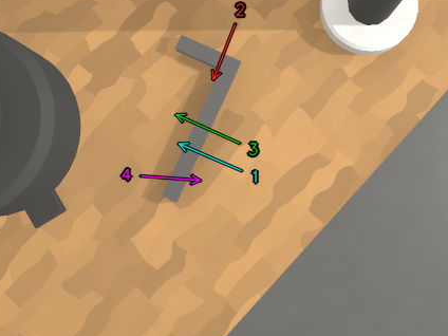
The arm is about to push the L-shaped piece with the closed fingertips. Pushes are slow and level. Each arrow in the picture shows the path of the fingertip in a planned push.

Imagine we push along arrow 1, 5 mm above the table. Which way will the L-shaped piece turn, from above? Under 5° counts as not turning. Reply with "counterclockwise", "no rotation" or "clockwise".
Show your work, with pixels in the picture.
The push goes from [241, 170] to [179, 143].
In the picture, it goes mostly left.
The center of mass is at [201, 109].
The push's line passes below the center of mass.
Pushing left, below the center of mass, turns it clockwise.
Answer: clockwise
